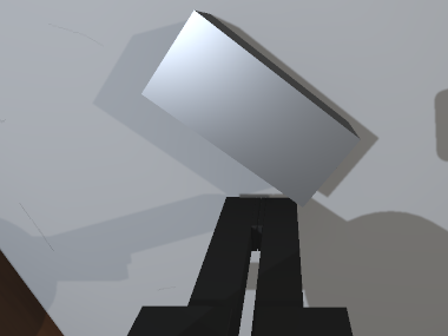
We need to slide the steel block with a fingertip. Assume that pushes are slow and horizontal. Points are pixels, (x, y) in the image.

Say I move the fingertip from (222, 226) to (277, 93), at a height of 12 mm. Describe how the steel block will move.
It slides, and turns counterclockwise by about 35° (seen from above).
